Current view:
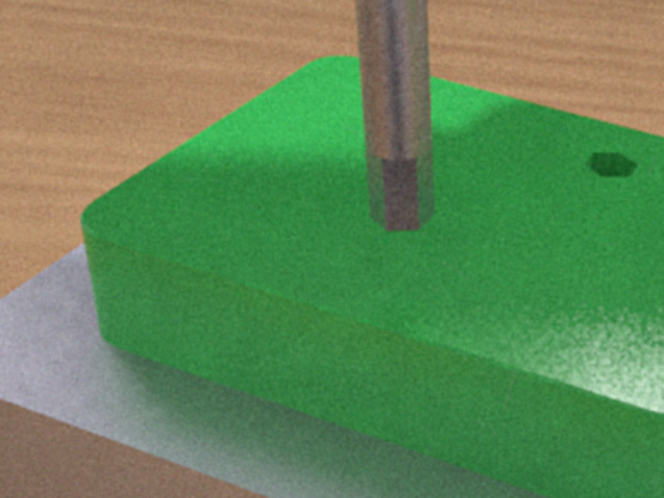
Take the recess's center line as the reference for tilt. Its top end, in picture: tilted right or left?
left
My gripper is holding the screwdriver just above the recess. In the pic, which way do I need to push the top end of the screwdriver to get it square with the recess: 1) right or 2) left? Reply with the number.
1
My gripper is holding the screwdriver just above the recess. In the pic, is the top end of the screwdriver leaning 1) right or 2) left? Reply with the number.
2
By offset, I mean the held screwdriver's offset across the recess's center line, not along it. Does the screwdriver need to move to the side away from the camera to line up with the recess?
Yes
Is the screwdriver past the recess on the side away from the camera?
No
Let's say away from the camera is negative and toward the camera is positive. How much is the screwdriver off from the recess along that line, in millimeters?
+32.2 mm
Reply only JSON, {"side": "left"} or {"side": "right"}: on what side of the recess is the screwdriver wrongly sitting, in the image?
{"side": "left"}
